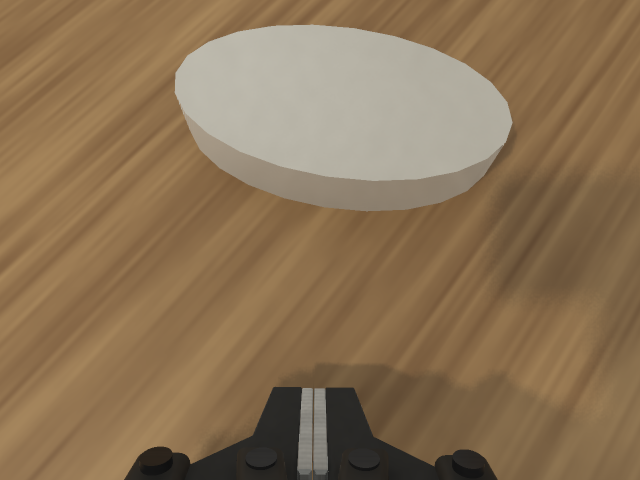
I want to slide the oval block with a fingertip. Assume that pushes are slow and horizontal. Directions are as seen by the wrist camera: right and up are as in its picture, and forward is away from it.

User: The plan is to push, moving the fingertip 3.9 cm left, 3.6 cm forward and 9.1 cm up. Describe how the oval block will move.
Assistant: It slides, and turns clockwise by about 25° (seen from above).

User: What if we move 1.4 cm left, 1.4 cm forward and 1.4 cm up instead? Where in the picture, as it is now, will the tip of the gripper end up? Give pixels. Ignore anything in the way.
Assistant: (252, 353)

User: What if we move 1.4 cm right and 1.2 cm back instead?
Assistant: (389, 462)

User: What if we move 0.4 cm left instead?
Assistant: (292, 436)
